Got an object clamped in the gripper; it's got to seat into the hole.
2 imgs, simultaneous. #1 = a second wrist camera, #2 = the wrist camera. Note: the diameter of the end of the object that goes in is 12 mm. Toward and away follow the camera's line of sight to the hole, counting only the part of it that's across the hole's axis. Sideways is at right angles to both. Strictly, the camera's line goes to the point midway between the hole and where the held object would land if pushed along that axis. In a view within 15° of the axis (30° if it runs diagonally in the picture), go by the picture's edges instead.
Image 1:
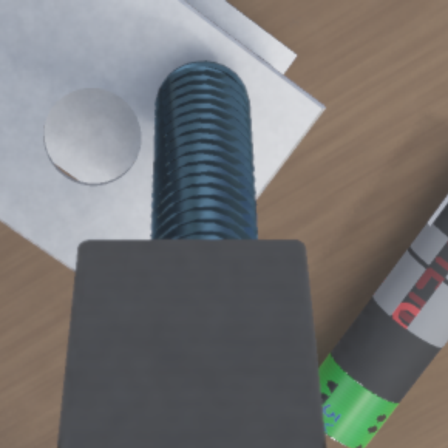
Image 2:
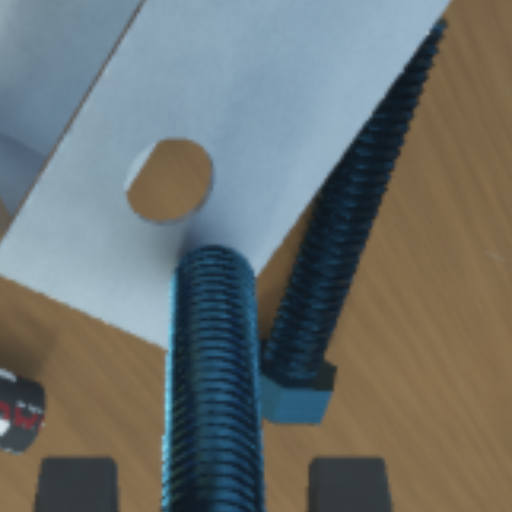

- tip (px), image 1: (202, 101)
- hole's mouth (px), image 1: (92, 137)
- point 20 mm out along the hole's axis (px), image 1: (82, 171)
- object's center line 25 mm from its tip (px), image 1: (204, 214)
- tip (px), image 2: (213, 280)
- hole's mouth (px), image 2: (170, 182)
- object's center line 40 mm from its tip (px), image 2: (213, 453)
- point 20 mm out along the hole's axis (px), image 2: (222, 253)
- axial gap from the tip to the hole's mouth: 3 mm
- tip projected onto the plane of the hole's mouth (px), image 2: (206, 269)
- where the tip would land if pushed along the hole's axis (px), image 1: (202, 97)

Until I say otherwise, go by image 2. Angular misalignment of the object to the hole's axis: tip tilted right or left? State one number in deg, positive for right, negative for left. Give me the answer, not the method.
16.6

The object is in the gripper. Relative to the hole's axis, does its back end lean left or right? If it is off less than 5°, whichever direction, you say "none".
left

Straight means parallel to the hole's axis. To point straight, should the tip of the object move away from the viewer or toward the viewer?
toward

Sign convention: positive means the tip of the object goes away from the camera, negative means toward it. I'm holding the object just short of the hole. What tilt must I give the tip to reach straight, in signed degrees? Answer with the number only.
-11.0

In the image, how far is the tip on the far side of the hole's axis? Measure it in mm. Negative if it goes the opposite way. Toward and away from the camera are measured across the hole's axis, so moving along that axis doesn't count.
15

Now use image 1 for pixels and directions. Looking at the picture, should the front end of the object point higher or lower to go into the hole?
lower

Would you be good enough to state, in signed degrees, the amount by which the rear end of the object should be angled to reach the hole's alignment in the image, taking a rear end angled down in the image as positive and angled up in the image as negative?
-19.8°
